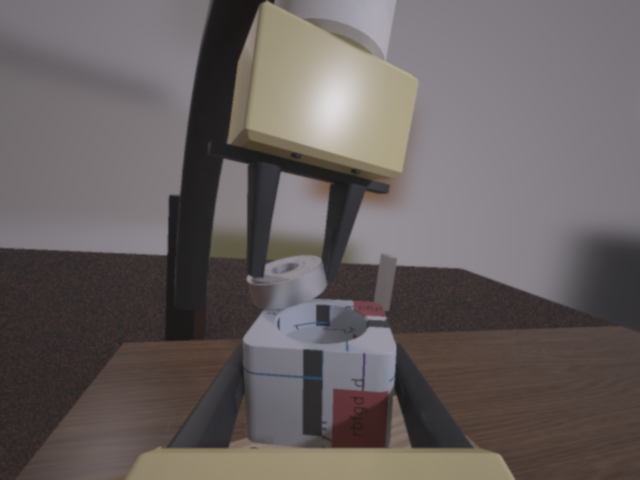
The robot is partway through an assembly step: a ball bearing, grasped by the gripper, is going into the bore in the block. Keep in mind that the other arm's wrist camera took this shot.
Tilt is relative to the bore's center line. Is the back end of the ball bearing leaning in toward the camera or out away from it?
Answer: toward
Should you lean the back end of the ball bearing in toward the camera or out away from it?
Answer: away
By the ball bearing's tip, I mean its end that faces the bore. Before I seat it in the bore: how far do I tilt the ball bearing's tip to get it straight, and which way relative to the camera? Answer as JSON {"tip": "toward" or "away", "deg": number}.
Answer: {"tip": "toward", "deg": 4}
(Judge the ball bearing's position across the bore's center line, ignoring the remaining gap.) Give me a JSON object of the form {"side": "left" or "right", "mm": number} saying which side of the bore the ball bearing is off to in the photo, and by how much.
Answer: {"side": "left", "mm": 17}
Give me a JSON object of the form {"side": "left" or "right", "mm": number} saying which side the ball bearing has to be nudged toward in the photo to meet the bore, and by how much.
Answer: {"side": "right", "mm": 17}
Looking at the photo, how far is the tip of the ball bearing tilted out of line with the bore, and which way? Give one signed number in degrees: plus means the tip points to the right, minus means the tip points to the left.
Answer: 13°
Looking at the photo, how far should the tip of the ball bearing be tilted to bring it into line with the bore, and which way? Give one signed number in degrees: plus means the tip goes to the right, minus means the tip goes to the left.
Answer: -13°
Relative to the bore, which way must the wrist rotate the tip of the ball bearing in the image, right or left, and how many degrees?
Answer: Left, 13 degrees
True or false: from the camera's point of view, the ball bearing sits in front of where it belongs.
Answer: False
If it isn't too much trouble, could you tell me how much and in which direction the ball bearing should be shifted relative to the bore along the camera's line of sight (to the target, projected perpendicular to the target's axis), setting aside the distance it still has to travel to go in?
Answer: 28 mm toward the camera
